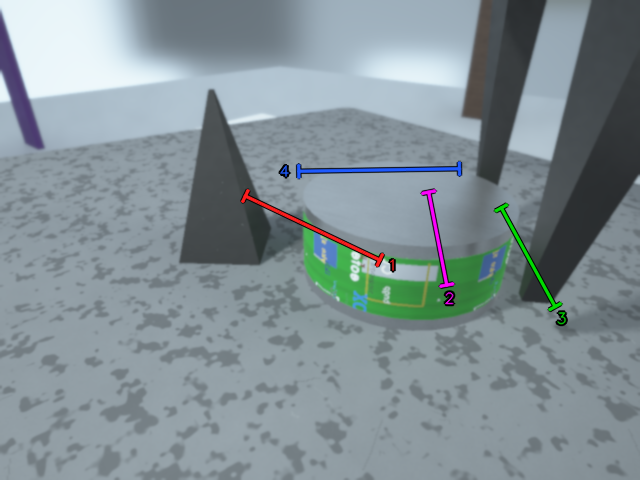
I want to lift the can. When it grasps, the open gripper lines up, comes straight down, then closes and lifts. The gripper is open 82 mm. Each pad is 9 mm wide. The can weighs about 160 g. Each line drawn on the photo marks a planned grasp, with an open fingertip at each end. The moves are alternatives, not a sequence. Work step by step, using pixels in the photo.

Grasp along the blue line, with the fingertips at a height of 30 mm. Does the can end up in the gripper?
Open fingertips: (298, 171) and (459, 168)
Way in: clear.
The fingers overlap it by 5 mm from their tips.
They meet a corner or a slope.
That's too steep for friction to hold.
Answer: No

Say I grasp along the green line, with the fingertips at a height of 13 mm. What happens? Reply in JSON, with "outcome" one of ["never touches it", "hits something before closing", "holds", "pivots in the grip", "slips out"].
Open fingertips: (555, 306) and (501, 207)
Way in: clear.
Between the pads: nothing. They close 4 mm to the side of it.
Answer: {"outcome": "never touches it"}
